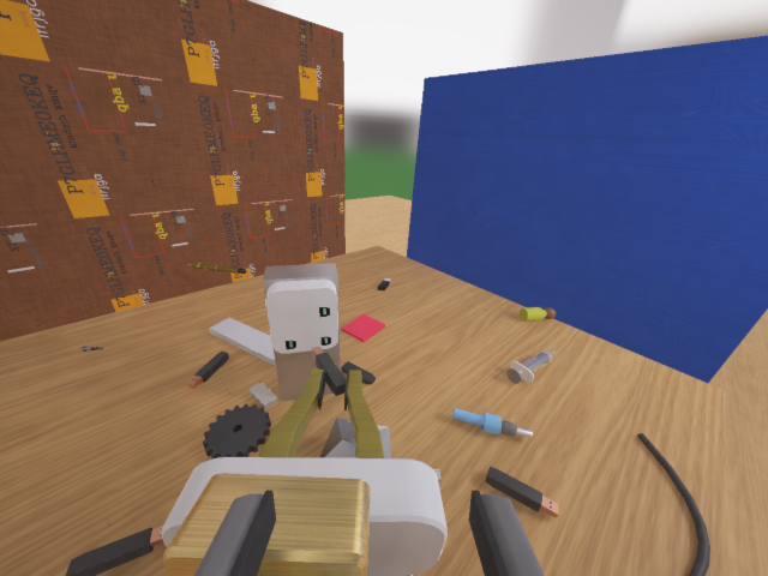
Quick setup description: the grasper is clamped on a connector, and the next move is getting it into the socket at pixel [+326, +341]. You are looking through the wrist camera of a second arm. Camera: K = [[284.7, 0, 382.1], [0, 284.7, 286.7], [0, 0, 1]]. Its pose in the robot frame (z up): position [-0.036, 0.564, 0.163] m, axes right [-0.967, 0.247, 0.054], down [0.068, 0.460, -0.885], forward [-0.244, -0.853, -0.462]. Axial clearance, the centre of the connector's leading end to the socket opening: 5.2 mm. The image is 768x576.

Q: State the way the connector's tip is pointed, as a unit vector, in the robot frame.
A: [0.32, -0.95, -0.01]
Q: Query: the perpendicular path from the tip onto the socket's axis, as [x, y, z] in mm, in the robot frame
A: [-9.6, 0.0, 4.8]
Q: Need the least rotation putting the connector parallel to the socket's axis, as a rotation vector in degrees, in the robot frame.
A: [-1, 0, -19]
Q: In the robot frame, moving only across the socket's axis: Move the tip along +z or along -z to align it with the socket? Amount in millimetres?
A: 4.8 mm +z
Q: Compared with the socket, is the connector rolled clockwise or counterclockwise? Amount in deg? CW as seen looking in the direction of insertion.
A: Can't tell exactly from this view: somewhere between 26° clockwise and 14° counterclockwise. I'd look again from closer, or from another side.
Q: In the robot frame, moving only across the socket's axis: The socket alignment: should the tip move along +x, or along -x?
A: -x
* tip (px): (315, 350)
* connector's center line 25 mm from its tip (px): (327, 367)
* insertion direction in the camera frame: [-0.24, -0.46, 0.85]
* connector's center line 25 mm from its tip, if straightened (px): (317, 370)
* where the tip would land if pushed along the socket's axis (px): (315, 346)
